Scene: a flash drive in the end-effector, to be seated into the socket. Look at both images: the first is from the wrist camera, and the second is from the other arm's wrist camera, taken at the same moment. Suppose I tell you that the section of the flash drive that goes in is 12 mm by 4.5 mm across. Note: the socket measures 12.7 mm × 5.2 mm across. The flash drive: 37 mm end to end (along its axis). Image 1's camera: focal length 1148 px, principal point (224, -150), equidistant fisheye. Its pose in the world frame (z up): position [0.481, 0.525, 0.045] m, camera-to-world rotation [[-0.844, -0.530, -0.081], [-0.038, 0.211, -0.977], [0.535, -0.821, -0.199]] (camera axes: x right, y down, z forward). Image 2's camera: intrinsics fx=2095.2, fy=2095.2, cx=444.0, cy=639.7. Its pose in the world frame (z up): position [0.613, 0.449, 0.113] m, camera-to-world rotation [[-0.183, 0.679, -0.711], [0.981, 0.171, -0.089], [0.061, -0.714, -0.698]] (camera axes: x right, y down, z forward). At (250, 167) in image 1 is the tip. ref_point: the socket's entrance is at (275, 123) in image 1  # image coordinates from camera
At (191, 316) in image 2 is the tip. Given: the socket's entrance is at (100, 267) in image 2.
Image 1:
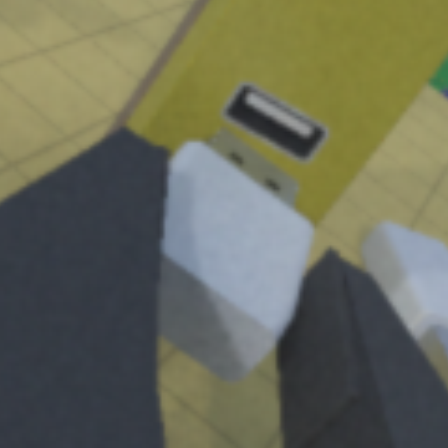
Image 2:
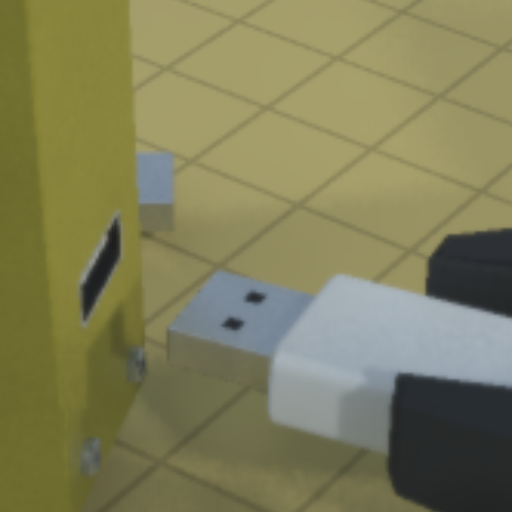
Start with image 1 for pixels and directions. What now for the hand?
Tilt the flash drive's tail end 8° right and 5° farther from the camera, pivoting on its tip. Roll it 3° counterclockwise, as seen from its tail end. Shift the flash drive 3.0 mm right and 1.4 mm closer to the camera. Then guide it straight in.
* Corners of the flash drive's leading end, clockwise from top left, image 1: (222, 124), (301, 183), (278, 208), (201, 151)
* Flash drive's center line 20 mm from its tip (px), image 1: (221, 237)
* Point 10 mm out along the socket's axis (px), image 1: (275, 158)
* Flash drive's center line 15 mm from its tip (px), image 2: (330, 353)
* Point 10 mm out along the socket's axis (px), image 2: (197, 283)
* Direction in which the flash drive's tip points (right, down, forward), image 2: [-0.94, -0.28, 0.21]
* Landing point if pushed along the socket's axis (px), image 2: (97, 300)
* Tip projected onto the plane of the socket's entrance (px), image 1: (252, 132)
